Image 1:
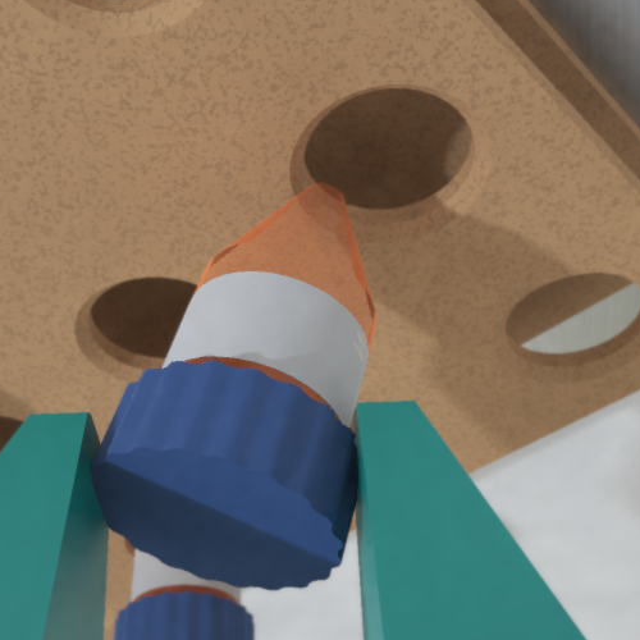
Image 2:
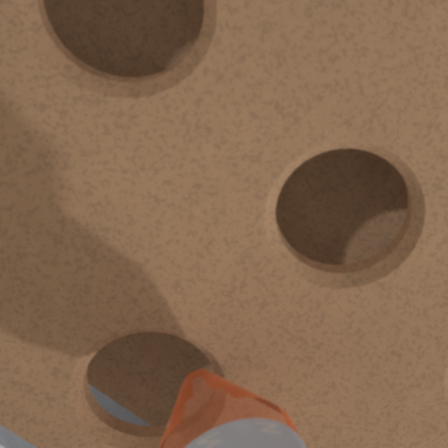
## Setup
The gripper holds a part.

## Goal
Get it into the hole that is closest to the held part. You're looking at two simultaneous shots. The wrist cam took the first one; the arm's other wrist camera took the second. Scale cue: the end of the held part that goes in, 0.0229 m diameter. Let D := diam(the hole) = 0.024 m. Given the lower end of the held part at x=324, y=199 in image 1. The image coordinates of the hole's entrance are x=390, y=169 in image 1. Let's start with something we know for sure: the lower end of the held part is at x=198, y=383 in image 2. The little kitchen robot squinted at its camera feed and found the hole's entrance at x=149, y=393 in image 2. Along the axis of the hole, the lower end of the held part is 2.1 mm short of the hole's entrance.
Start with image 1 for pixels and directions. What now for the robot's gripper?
Tilt the part's rear end 16.0 degrees to the right, pivoting on its tip. Move the part 9.5 mm to the right and 2.0 mm nearer to the camera. Then guide it straight in.
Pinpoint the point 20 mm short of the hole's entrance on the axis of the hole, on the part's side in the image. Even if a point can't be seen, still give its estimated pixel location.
x=405, y=273
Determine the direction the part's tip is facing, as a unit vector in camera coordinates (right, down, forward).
[0.24, -0.76, 0.61]
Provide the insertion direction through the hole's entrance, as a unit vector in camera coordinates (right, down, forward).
[-0.03, -0.77, 0.64]
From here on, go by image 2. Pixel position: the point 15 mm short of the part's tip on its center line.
x=218, y=436
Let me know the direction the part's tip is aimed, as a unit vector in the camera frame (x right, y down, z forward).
[-0.40, -0.33, 0.85]
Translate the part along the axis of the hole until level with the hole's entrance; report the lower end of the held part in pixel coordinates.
x=199, y=375
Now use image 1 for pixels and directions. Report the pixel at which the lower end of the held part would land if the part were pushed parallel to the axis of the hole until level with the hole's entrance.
x=323, y=189
